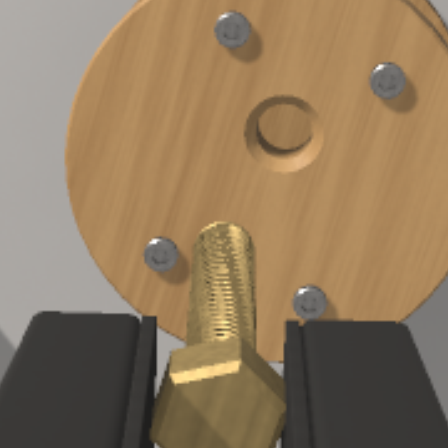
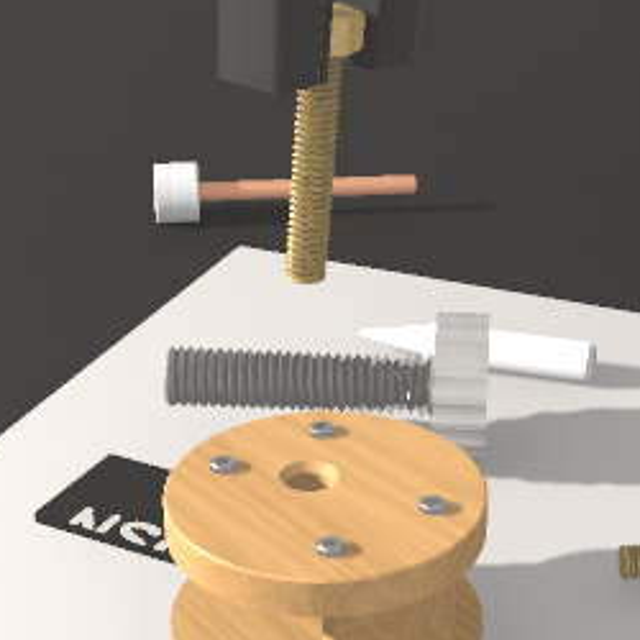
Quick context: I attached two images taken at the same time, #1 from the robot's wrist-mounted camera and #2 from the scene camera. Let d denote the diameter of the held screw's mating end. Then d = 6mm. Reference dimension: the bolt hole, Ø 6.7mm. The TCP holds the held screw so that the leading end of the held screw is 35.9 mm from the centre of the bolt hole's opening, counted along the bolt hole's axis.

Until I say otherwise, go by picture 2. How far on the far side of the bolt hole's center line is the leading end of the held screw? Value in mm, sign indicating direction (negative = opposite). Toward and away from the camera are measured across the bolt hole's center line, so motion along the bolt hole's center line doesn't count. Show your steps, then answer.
Picture 2: tip at [305, 276], bolt hole at [309, 475]
Picture 1: tip at [224, 248], bolt hole at [283, 134]
Let g be the gap along the axis, d the offset away from picture 2's camera, and s the offset to the right in picture 2
s ≈ -0.2 mm
In picture 2 it looks 28.2 mm out along the axis: 0.86 g + 0.51 d = 28.2
In picture 1 it looks 12.0 mm out along the axis: 0.24 g - 0.72 d + 0.65 s = 12.0
Solving: g = 35.7 mm, d = -4.9 mm
So: -4.9

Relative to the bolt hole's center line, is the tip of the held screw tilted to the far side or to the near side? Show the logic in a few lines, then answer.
If it were straight, the held screw would be seen about 66° from end-on
It's seen about 68° from end-on
Its tail end leans 68 - 66 = 2° to the far side, so its tip points to the near side
So: near side
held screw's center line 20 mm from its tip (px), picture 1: [221, 330]
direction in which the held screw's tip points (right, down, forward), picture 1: [-0.01, -0.32, 0.95]
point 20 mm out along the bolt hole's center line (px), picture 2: [307, 360]
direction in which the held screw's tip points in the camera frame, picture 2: [-0.08, 0.90, 0.43]
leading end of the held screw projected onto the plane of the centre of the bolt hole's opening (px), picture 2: [308, 492]
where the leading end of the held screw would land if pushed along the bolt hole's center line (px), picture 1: [248, 157]

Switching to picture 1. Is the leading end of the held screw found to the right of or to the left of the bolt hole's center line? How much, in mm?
4.1 mm left

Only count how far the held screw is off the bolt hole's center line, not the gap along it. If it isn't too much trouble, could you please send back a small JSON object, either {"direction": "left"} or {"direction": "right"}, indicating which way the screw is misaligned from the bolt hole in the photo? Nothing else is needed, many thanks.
{"direction": "left"}
